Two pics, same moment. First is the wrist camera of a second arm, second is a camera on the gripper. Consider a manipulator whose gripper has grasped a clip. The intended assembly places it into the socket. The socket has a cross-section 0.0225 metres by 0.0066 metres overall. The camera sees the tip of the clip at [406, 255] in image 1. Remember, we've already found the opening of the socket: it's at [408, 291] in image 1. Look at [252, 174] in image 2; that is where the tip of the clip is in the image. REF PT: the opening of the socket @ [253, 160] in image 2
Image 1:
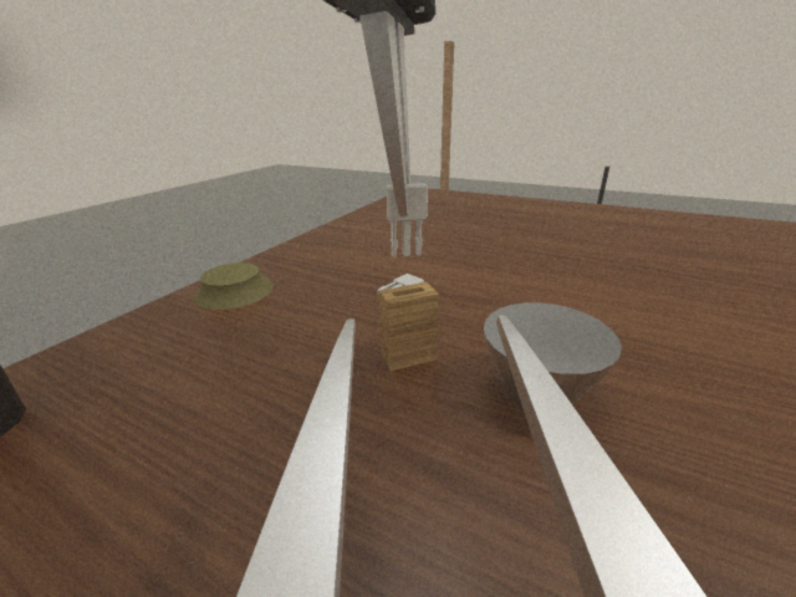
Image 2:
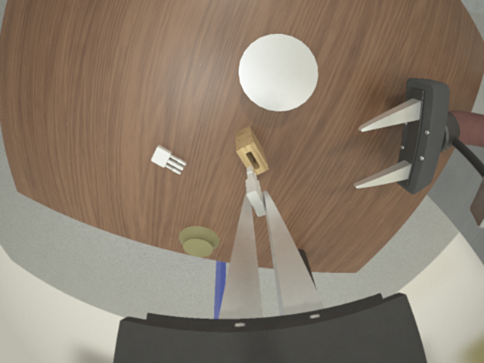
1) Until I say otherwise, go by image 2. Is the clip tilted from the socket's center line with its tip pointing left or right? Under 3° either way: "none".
none

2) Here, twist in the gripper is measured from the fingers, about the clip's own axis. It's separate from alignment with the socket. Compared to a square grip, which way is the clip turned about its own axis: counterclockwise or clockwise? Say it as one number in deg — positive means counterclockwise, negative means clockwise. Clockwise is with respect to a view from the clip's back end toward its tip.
24

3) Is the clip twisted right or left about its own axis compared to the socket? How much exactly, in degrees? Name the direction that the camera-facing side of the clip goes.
right, 5°

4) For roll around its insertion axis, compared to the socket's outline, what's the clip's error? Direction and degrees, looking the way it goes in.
Clockwise 5°
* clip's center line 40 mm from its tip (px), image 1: [407, 194]
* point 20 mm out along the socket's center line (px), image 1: [408, 264]
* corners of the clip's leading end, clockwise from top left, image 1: [391, 255], [418, 252], [420, 255], [393, 258]
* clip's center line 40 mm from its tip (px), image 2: [256, 200]
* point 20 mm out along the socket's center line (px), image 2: [254, 170]
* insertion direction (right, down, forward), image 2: [-0.04, -0.55, 0.83]
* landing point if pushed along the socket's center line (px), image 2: [250, 162]
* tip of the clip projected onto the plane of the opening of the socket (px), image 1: [406, 290]

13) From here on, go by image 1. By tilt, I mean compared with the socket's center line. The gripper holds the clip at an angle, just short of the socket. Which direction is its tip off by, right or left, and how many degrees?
Left, 2 degrees

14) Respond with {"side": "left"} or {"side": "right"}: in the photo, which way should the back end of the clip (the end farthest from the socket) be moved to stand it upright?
{"side": "left"}
